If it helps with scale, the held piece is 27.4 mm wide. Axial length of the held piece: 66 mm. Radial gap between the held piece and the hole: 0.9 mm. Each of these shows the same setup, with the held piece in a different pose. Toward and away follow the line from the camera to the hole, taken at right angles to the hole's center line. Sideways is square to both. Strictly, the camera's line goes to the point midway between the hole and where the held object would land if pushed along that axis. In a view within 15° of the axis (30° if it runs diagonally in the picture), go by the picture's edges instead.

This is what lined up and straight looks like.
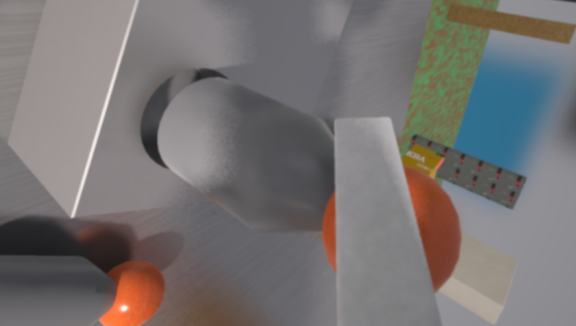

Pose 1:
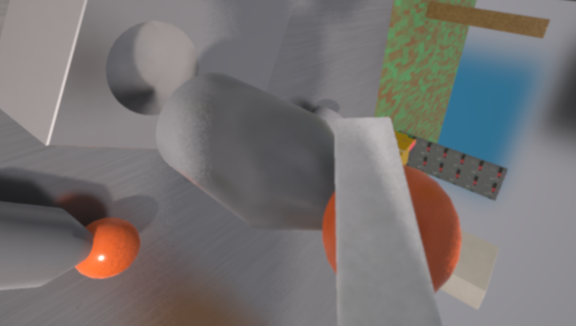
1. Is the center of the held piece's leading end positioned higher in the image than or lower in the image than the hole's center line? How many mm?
lower, 7.9 mm

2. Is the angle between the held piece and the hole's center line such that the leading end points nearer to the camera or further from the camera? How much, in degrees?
further, 0.8°
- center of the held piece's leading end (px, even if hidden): (207, 122)
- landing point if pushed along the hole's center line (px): (141, 91)

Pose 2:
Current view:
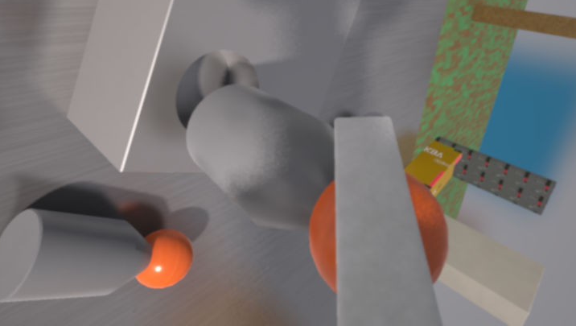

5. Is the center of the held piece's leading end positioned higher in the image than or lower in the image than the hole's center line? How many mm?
lower, 6.9 mm

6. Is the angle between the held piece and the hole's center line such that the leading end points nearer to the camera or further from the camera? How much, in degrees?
further, 7.2°
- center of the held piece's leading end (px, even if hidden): (234, 130)
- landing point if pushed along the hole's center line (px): (208, 114)

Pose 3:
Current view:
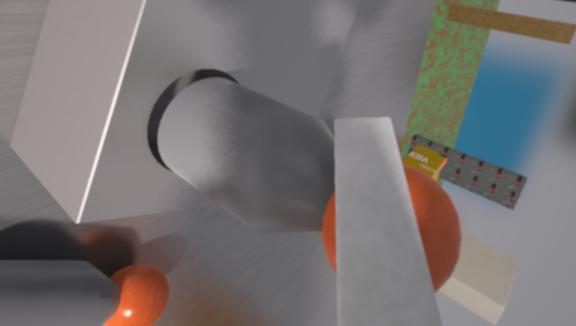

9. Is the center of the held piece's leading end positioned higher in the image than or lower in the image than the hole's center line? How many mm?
lower, 0.4 mm

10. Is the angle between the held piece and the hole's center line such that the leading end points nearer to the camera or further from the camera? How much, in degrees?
0.0°
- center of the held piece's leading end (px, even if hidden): (208, 127)
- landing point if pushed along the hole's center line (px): (204, 125)

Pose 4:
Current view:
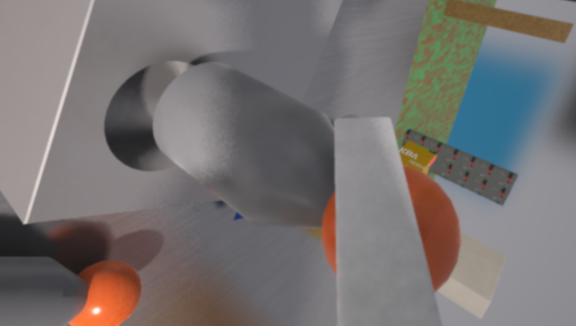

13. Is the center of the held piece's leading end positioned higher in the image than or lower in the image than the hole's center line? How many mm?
higher, 5.7 mm

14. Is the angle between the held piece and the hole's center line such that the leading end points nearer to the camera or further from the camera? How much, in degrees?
nearer, 2.0°
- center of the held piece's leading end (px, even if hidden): (205, 113)
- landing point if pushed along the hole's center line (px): (192, 106)

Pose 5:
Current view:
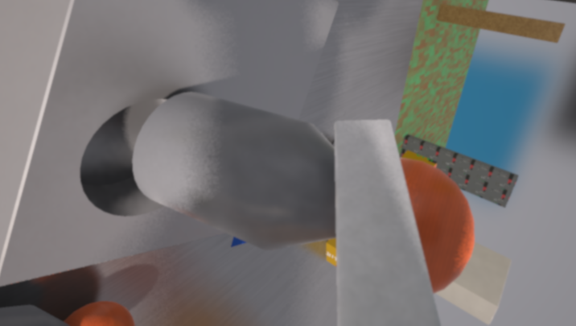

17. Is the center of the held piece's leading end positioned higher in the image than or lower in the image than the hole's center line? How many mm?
higher, 6.0 mm

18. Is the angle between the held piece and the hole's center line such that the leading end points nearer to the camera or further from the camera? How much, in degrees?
nearer, 5.1°
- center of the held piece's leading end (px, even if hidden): (184, 147)
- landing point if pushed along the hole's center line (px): (176, 142)

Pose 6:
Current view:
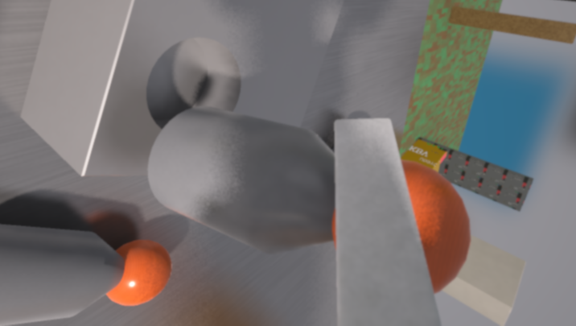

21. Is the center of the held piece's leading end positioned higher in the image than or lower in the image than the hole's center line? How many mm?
lower, 16.1 mm

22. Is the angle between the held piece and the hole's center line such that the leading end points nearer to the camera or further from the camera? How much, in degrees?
nearer, 1.5°
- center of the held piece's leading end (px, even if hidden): (197, 158)
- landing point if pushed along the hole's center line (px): (171, 141)

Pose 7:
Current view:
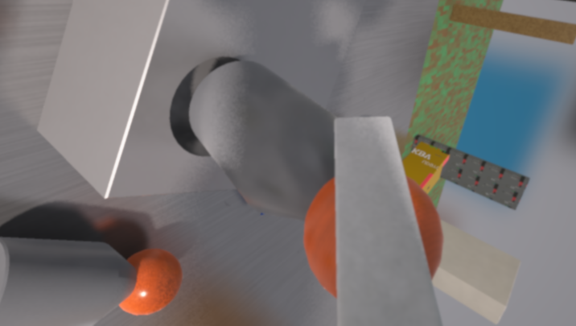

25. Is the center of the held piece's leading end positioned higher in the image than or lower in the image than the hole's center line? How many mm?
higher, 2.7 mm

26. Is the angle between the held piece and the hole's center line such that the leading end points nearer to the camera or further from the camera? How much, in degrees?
further, 8.5°
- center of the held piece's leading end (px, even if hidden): (238, 106)
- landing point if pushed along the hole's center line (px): (231, 103)
